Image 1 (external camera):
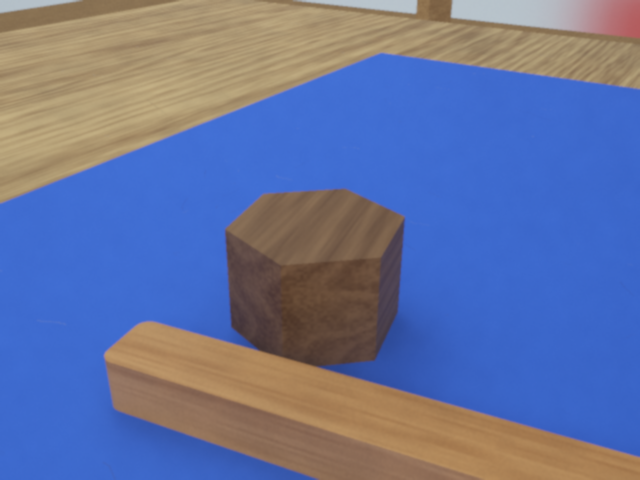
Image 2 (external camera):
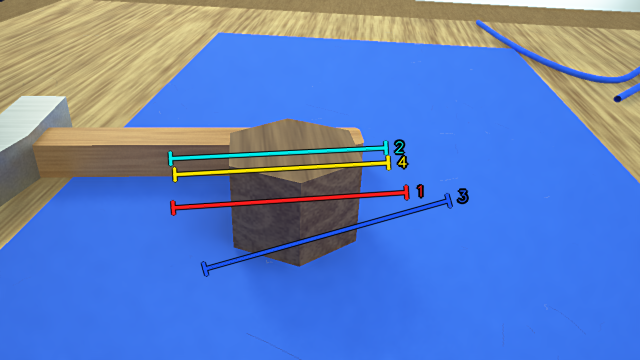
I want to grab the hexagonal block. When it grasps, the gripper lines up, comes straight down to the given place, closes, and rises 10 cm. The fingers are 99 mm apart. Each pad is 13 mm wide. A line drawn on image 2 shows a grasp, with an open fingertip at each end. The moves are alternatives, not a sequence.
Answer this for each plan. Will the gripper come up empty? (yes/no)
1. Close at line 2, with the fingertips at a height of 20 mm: yes
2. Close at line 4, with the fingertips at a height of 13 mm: yes
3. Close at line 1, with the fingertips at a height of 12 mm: no
